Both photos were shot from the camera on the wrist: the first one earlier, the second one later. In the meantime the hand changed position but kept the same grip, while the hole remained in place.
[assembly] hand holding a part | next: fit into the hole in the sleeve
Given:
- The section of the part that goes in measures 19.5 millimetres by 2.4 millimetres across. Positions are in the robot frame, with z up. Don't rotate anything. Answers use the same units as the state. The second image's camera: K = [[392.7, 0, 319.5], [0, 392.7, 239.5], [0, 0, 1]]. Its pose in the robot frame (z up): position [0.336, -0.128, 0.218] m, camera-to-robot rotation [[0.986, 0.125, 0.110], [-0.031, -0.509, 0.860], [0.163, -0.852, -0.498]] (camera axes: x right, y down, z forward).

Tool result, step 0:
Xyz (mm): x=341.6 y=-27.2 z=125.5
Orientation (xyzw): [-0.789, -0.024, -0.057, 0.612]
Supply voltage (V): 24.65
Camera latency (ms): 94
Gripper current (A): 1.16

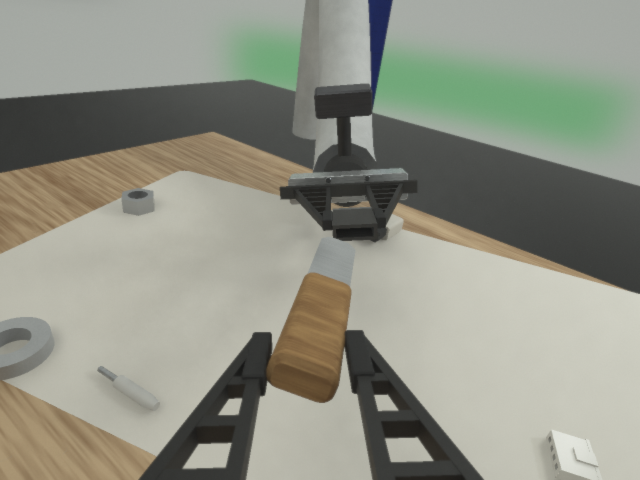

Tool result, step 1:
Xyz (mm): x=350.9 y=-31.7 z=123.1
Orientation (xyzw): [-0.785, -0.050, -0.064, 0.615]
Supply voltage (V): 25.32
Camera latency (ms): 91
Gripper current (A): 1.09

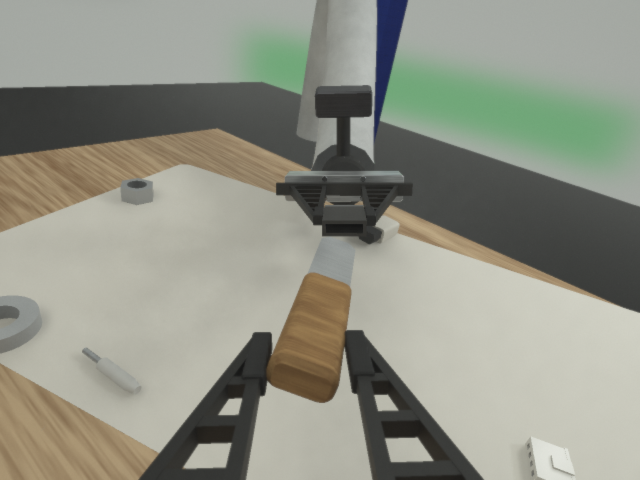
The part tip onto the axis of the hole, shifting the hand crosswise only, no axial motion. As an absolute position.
x=353.7 y=-31.9 z=124.0
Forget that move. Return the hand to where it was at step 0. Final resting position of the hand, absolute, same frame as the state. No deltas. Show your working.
Now at x=350.9 y=-31.7 z=123.1
Move by x=-9.3 y=4.5 z=2.4
x: 350.9 - 9.3 = 341.6
y: -31.7 + 4.5 = -27.2
z: 123.1 + 2.4 = 125.5
Final answer: x=341.6 y=-27.2 z=125.5
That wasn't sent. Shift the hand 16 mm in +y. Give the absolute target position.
x=350.9 y=-15.7 z=123.1
